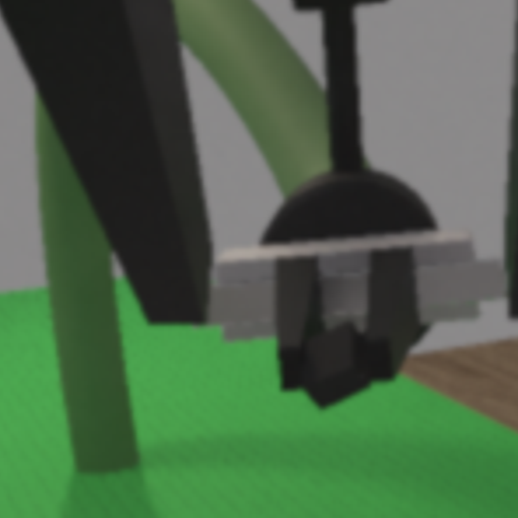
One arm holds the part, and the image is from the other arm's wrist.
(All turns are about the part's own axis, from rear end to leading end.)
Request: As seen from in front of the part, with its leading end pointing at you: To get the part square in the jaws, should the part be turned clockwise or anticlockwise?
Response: clockwise
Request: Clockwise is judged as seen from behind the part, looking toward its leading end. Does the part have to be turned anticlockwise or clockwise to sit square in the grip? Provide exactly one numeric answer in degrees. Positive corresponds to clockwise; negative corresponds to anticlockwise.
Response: -25
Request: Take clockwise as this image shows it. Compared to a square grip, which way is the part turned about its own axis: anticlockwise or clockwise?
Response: anticlockwise
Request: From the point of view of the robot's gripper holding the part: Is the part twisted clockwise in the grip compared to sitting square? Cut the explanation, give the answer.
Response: yes
